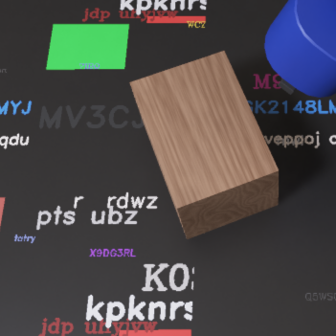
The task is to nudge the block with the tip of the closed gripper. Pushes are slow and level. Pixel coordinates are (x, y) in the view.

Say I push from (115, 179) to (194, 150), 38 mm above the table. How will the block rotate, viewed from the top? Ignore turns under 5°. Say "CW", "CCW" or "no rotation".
CCW
